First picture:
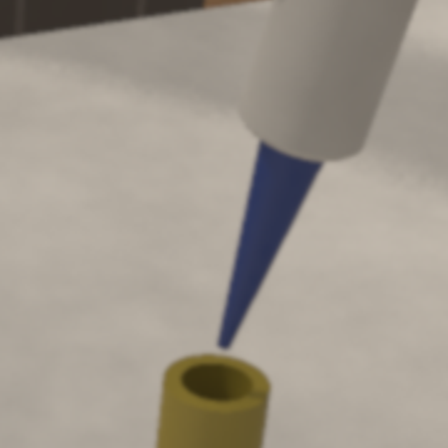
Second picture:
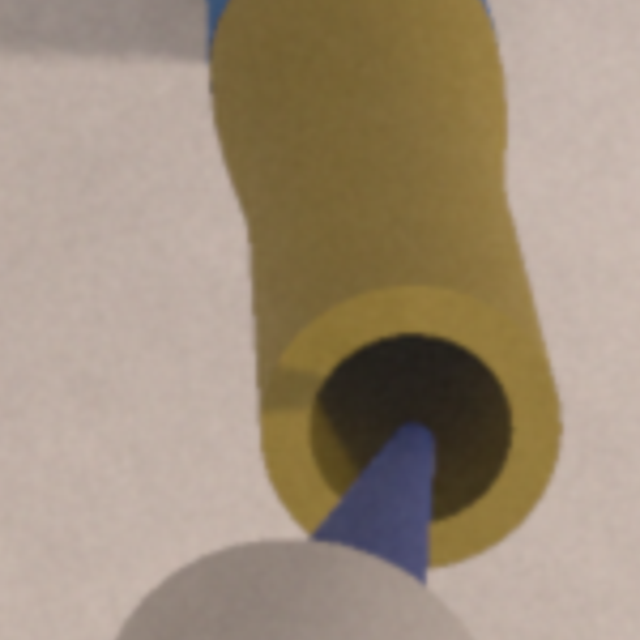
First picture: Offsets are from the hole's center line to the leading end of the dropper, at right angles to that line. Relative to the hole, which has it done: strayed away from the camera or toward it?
toward

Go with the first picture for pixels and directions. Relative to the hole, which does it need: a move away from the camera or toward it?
away

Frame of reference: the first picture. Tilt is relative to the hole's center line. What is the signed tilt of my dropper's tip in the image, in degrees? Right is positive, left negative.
-11°

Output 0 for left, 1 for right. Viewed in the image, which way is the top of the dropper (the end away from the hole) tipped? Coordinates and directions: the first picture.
1

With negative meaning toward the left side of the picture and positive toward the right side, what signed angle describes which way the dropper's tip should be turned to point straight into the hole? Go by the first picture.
+11°
